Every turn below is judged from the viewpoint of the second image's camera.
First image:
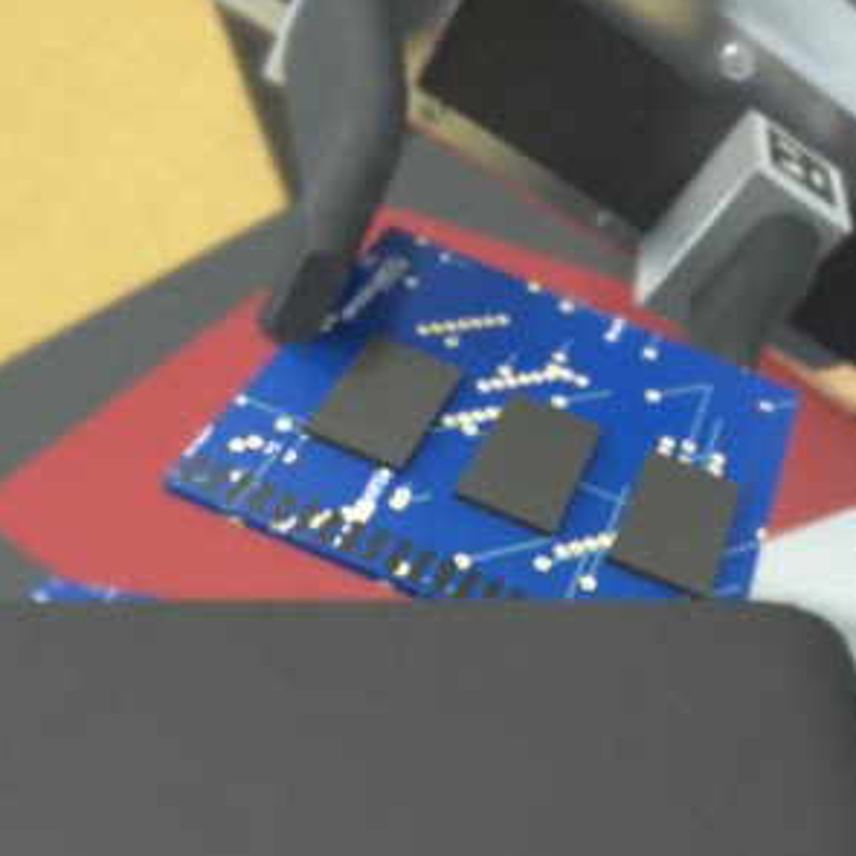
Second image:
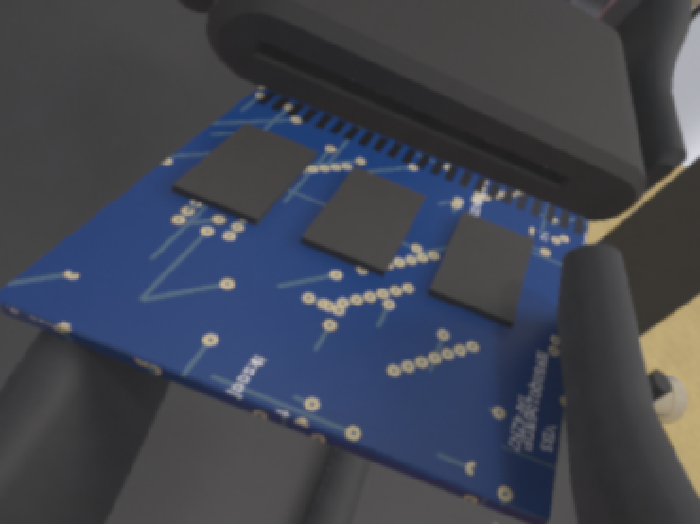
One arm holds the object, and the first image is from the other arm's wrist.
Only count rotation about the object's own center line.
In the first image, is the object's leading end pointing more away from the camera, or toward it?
toward
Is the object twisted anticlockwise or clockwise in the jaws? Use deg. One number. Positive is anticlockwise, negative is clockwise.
-19
